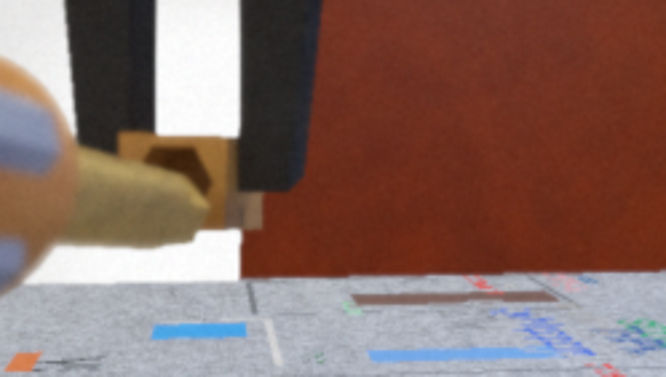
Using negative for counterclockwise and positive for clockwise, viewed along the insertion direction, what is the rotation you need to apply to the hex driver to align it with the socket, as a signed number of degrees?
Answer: +8°
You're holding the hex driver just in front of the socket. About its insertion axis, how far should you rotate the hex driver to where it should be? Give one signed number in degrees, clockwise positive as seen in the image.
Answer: +8°
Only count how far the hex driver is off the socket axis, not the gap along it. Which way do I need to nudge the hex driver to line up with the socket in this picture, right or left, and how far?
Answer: Left, 1.2 mm
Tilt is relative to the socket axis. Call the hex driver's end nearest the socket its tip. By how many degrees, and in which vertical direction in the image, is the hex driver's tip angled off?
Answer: 2° down
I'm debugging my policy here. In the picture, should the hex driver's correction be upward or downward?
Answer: Upward
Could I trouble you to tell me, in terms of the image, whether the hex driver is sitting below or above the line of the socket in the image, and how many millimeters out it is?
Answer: Below, 3.1 mm
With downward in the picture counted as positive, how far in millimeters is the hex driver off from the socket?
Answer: +3.1 mm
